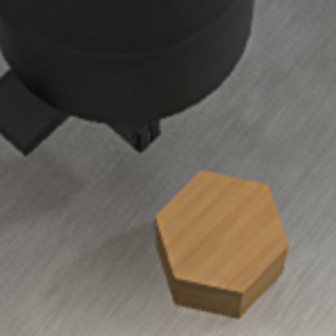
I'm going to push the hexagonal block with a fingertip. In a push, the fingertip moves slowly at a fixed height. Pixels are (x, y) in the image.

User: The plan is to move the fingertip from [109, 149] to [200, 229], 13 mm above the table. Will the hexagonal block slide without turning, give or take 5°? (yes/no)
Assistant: yes
